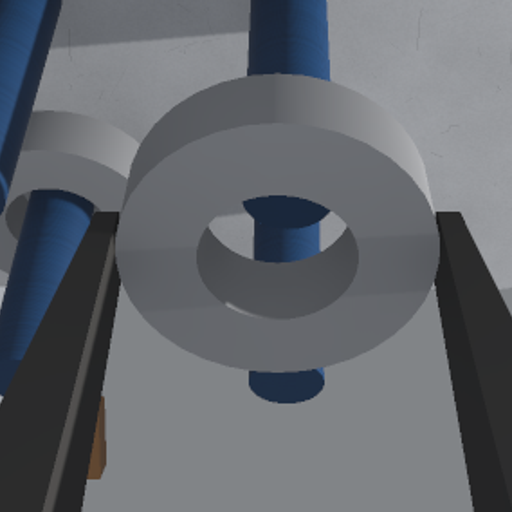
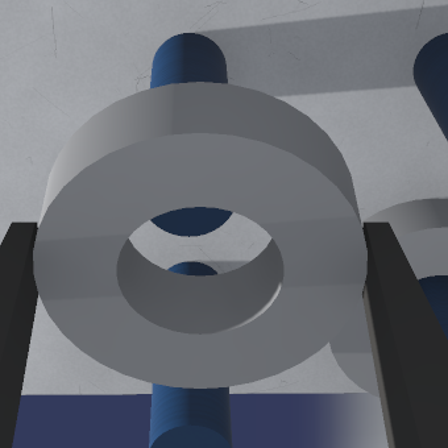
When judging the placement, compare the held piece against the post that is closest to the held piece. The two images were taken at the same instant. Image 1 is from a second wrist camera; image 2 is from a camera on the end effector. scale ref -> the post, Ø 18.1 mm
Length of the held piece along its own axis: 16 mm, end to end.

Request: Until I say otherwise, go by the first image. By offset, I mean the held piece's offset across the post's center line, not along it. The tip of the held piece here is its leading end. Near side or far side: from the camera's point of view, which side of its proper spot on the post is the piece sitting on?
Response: Near side

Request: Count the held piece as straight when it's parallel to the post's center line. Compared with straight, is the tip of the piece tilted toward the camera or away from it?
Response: The tip is tilted 9° away from the camera.

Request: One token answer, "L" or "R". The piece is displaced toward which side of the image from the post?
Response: L

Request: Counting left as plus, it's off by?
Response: 2.0 mm

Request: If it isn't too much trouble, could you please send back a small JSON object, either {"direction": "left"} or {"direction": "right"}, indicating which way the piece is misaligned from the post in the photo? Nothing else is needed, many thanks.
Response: {"direction": "left"}
